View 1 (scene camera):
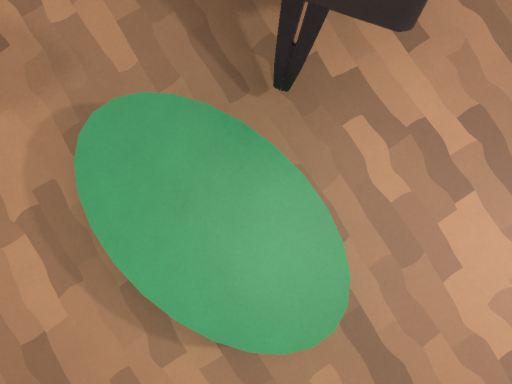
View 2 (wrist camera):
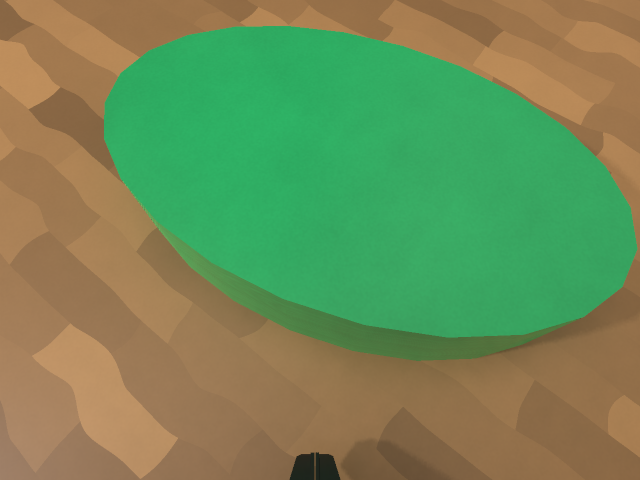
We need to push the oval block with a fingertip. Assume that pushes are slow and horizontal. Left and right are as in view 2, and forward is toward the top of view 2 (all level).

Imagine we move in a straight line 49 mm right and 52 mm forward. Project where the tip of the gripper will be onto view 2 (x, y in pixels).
[486, 256]

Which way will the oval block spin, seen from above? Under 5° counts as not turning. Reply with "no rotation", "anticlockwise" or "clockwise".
anticlockwise

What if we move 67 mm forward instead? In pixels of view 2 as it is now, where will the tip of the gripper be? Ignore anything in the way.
[316, 210]

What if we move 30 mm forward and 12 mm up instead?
[315, 321]

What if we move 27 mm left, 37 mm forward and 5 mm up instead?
[211, 302]

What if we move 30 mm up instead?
[314, 472]
